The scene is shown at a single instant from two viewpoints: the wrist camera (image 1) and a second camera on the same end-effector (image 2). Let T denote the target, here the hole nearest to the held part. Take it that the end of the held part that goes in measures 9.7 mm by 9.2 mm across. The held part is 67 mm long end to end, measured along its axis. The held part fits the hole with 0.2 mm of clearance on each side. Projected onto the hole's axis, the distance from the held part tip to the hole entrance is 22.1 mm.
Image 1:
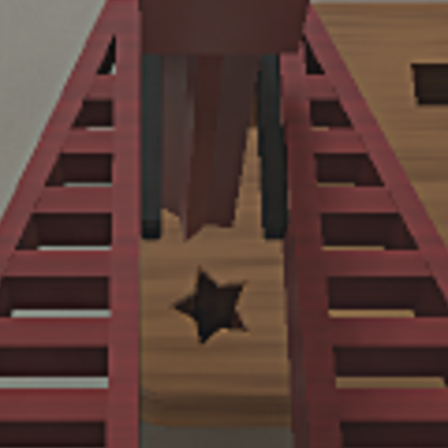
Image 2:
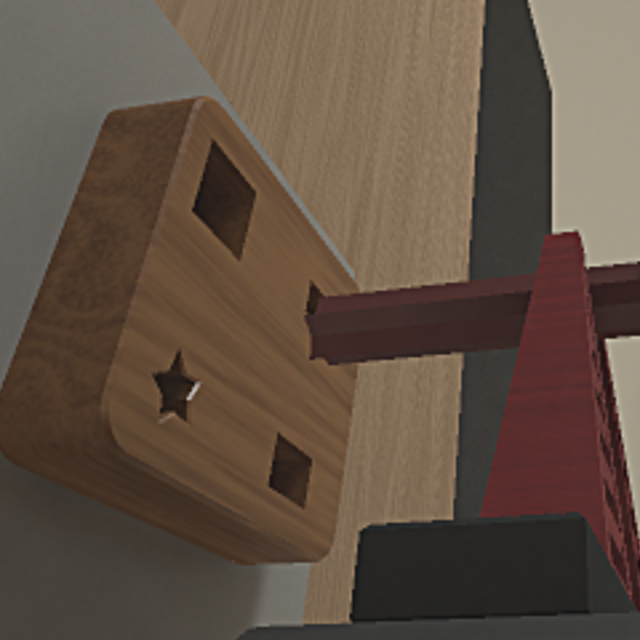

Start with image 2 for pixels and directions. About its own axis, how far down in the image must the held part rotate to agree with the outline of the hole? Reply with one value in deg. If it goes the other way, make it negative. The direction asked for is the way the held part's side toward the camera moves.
0
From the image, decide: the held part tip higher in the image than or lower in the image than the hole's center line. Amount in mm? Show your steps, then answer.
Tip at (319, 333), hole at (177, 390)
Gap along the axis ≈ 22.1 mm
Pushed straight in, it lands at (175, 346)
Its miss has a component of 44.5 px up in the image
Scale that way ≈ 7.04 px/mm
Offset = 44.5 / 7.04 = 6.3 mm
=> 6.3 mm higher
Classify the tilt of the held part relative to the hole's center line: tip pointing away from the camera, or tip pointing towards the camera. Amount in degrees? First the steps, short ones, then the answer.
If it were straight, the held part would be seen about 65° from end-on
It's seen about 65° from end-on
Its back end leans 65 - 65 = 0°
=> 0°
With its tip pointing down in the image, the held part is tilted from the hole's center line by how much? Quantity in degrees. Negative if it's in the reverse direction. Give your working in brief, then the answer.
Tip at (319, 333)
30 mm back along its center line: (532, 311)
If it were straight, that would be at (532, 314)
The difference has a component of 2.9 px up in the image
At about 7.61 px/mm, that's 2.9 / 7.61 = 0.4 mm
Its back end leans asin(0.4 / 30) = 1° that way, so its tip points down in the image
=> +1
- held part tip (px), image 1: (197, 204)
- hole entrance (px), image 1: (213, 306)
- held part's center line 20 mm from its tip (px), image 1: (204, 130)
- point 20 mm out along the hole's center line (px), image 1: (221, 256)
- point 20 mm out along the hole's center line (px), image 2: (308, 380)
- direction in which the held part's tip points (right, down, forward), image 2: [-0.98, 0.11, 0.17]
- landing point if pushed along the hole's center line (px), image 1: (191, 265)
